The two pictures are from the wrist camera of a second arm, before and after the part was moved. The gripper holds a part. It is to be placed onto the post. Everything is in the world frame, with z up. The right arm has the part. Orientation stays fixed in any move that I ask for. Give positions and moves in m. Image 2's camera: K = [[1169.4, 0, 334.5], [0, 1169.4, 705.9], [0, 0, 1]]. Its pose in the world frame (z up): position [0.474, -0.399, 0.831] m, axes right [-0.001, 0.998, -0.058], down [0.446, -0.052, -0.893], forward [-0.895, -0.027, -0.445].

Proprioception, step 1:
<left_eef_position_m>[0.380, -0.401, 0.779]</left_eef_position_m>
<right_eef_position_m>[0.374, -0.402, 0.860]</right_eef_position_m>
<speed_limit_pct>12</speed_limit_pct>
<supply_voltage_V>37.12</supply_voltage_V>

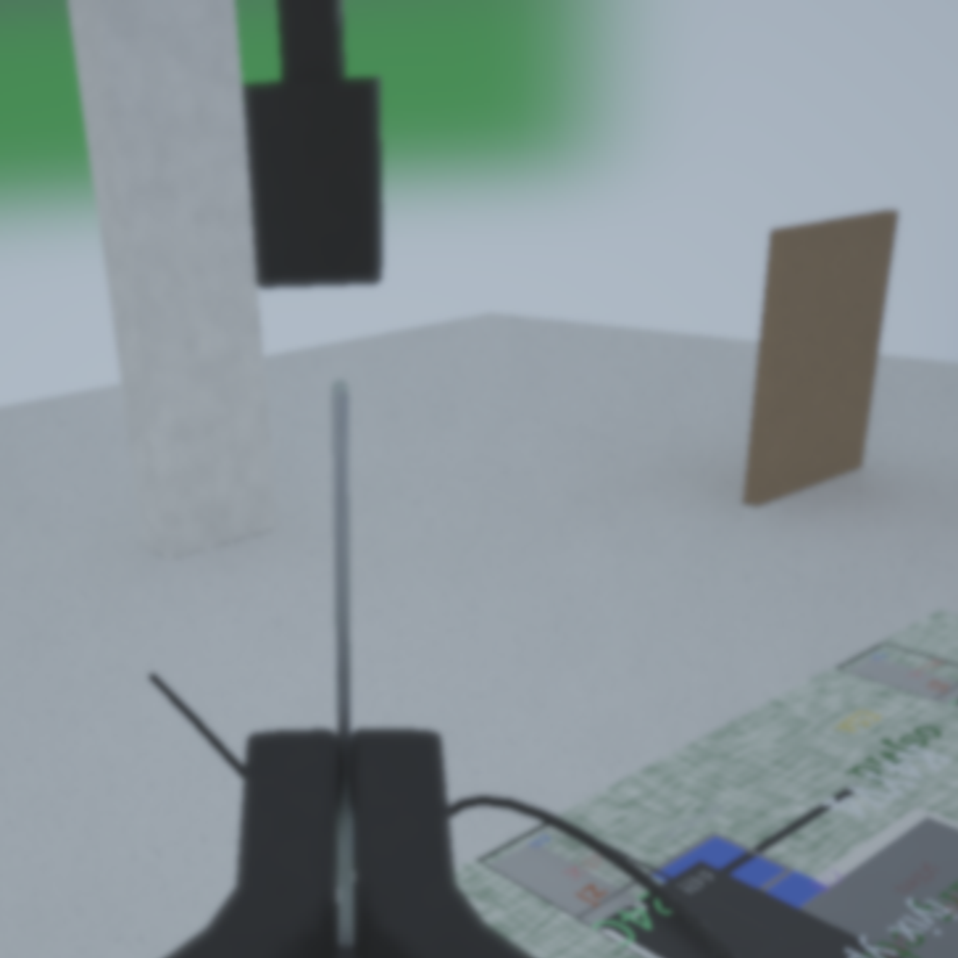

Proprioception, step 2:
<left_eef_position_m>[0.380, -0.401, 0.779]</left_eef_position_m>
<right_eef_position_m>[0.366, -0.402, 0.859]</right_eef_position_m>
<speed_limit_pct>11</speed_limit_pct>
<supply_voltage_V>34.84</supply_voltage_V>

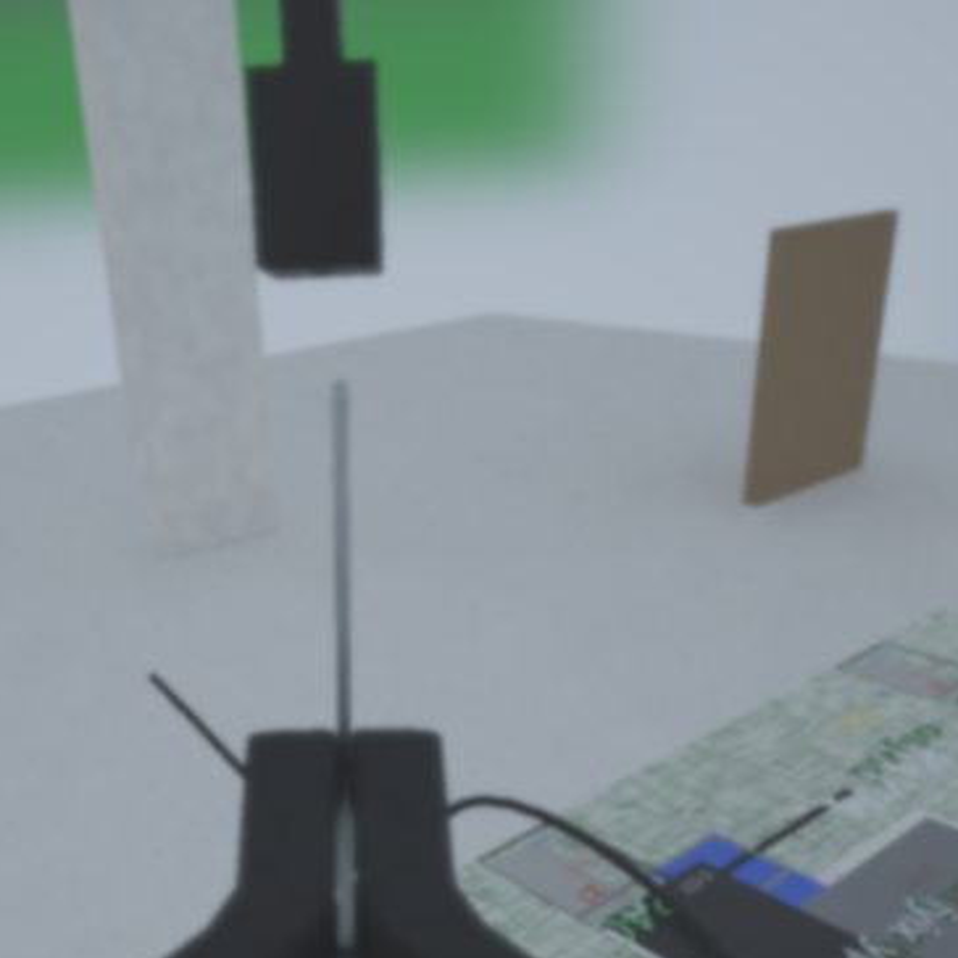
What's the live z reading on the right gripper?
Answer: 0.859 m
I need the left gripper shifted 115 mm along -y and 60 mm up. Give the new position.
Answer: [0.380, -0.516, 0.839]
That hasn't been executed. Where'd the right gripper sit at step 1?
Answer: [0.374, -0.402, 0.860]
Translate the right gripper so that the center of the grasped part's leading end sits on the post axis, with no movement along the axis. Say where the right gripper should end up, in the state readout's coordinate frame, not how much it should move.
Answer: [0.370, -0.401, 0.859]
